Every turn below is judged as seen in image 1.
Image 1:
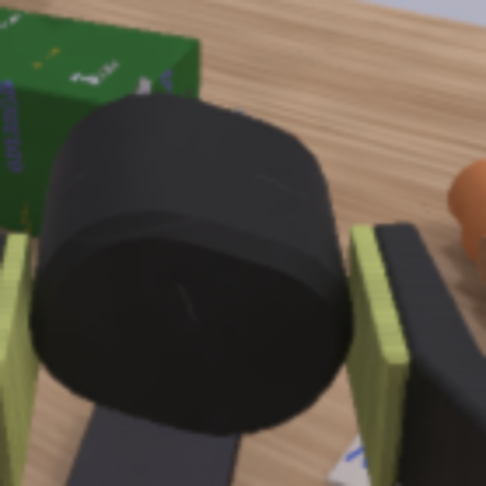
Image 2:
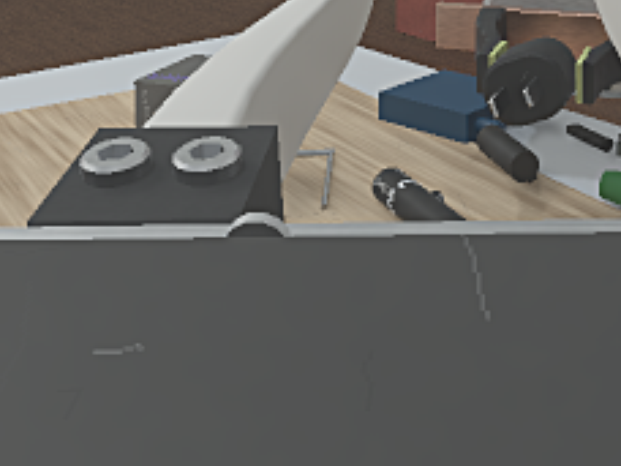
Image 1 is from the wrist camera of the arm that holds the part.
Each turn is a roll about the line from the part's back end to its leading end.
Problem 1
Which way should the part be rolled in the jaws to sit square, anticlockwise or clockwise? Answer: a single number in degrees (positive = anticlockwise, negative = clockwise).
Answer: 22
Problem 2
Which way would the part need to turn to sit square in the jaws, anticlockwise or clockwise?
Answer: Anticlockwise
